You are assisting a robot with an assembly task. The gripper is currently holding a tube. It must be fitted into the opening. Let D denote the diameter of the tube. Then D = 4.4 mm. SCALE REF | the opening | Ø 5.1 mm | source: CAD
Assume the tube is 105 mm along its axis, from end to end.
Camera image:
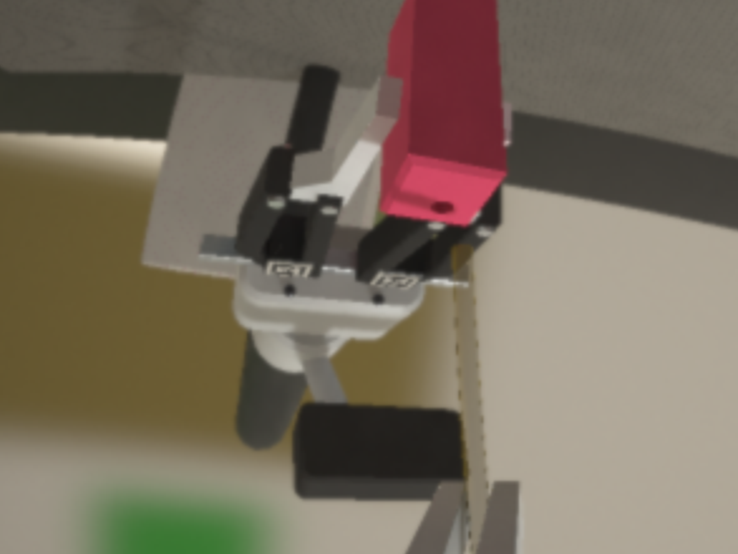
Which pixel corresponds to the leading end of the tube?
[462, 249]
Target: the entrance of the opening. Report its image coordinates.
[442, 207]
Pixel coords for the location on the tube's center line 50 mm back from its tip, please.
[476, 485]
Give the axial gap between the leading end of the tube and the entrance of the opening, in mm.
8.9 mm
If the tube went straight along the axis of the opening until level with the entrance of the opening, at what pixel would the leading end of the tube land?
[461, 213]
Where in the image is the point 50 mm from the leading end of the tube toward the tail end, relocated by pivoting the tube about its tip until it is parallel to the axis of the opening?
[476, 485]
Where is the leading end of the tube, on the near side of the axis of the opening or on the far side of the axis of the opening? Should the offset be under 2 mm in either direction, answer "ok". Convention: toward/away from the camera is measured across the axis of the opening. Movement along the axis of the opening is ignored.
far side
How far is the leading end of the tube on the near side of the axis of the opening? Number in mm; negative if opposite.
-2.7
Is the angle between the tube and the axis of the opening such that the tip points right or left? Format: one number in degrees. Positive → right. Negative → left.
0
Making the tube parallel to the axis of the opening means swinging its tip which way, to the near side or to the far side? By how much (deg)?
0°
